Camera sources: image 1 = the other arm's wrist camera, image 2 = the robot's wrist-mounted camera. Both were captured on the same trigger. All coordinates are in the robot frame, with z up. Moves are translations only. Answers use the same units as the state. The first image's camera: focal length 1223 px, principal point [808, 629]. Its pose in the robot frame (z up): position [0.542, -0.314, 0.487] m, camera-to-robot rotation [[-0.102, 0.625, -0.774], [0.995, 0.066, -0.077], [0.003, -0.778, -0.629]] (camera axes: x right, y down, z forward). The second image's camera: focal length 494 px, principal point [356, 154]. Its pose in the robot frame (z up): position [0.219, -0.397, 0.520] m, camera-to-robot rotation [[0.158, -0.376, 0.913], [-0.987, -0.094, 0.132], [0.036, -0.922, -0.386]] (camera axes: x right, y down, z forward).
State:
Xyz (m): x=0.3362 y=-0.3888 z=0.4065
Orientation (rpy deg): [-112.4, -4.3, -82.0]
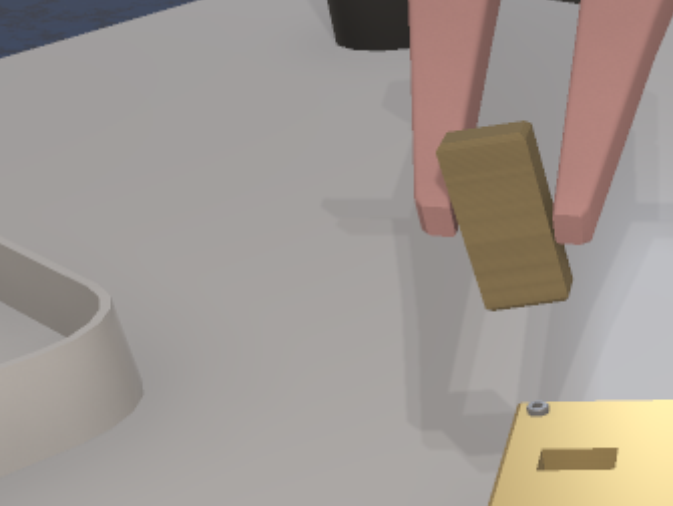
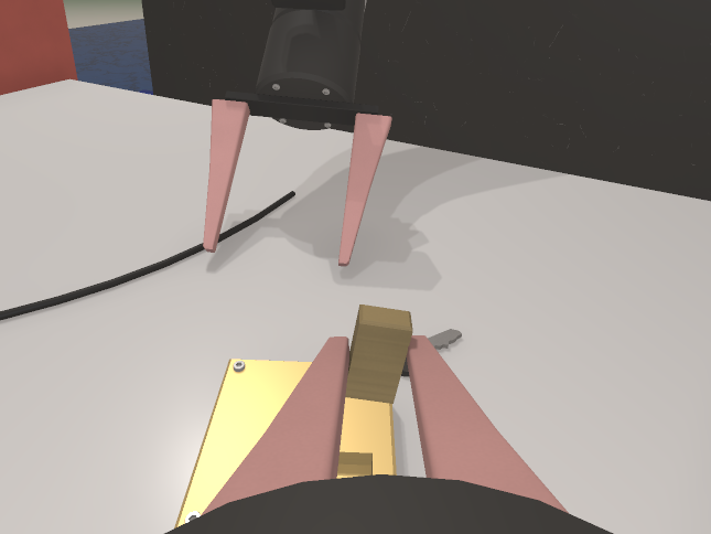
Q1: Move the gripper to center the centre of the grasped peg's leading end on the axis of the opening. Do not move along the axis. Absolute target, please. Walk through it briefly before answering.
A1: Now at x=0.3362 y=-0.3888 z=0.4065
Move by x=-0.0001 y=0.0047 z=0.0000
x: 0.3362 - 0.0001 = 0.3361
y: -0.3888 + 0.0047 = -0.3841
z: 0.4065 + 0.0000 = 0.4065
So: x=0.3361 y=-0.3841 z=0.4065
